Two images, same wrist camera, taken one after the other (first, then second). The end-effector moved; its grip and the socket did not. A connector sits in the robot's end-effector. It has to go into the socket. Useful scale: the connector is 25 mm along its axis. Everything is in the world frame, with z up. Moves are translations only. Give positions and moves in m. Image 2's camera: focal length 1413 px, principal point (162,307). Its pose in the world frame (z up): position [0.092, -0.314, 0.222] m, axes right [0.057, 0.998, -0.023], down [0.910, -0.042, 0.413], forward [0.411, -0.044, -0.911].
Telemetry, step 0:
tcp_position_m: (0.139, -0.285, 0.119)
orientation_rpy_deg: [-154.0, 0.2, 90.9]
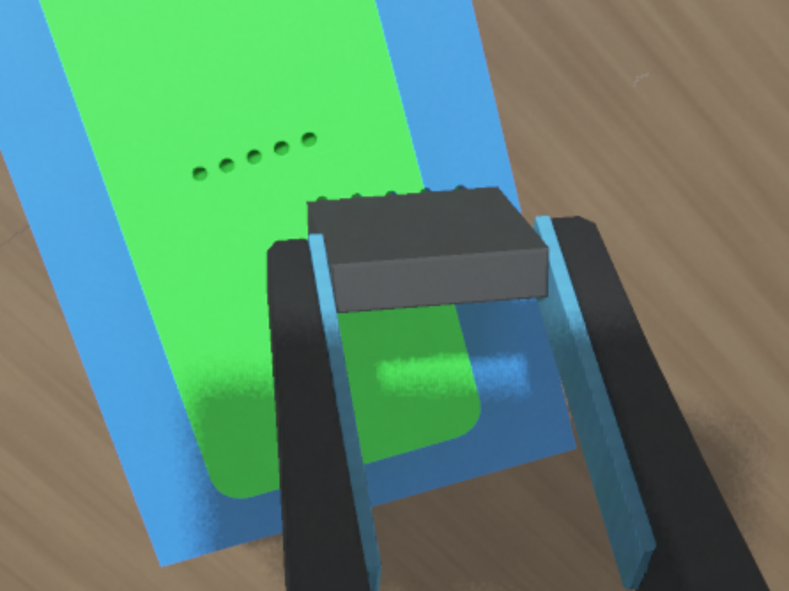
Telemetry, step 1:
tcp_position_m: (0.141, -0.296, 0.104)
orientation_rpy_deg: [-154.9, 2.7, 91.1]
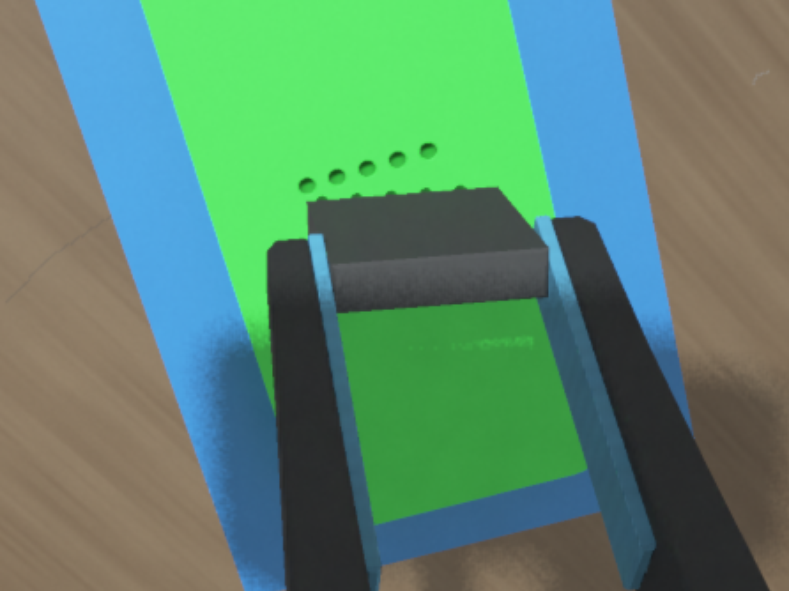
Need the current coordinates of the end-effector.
(0.141, -0.296, 0.104)

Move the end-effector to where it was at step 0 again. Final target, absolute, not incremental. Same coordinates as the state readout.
(0.139, -0.285, 0.119)
